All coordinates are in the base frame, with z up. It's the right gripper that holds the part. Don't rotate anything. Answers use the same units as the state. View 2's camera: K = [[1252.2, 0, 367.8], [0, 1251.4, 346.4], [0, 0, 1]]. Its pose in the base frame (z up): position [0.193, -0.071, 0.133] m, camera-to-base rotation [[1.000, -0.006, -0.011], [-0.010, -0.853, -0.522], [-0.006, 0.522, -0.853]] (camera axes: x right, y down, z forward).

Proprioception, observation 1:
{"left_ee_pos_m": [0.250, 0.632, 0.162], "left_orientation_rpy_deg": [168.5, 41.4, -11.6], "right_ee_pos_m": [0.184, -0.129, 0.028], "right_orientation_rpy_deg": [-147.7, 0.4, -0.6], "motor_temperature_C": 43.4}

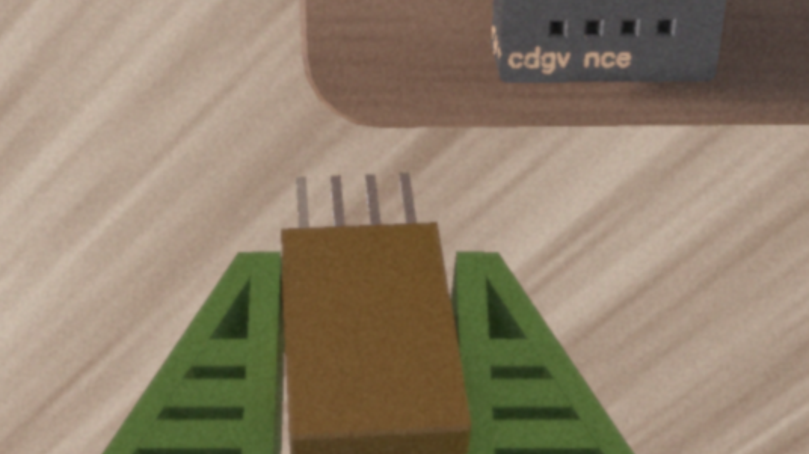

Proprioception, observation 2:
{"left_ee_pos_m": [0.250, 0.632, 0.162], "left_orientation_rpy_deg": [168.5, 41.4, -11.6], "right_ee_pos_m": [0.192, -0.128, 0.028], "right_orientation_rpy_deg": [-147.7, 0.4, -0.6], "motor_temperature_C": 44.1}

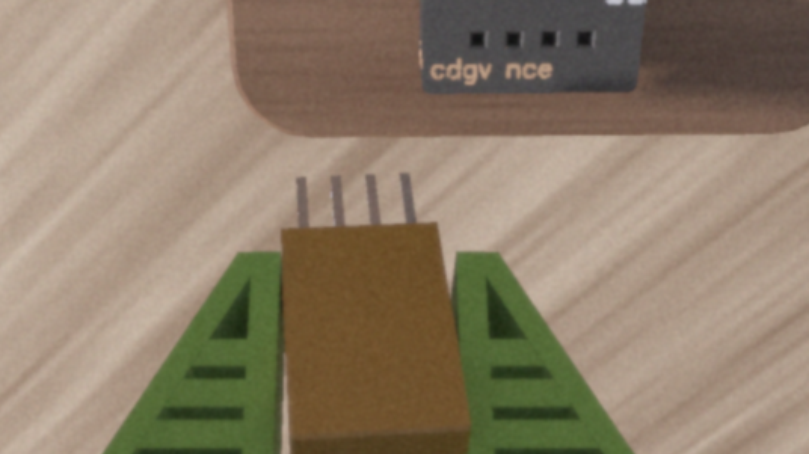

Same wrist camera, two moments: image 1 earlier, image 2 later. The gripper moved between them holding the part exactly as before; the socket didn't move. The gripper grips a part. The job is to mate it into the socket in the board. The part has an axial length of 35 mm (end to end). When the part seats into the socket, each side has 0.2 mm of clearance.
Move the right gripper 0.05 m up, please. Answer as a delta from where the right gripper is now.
[0.000, 0.000, 0.050]
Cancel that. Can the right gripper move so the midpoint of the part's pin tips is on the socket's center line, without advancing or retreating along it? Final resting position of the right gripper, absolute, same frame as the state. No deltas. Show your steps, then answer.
Now at [0.192, -0.128, 0.028]
Move by [0.018, 0.013, 0.000]
x: 0.192 + 0.018 = 0.210
y: -0.128 + 0.013 = -0.115
z: 0.028 + 0.000 = 0.028
=> [0.210, -0.115, 0.028]
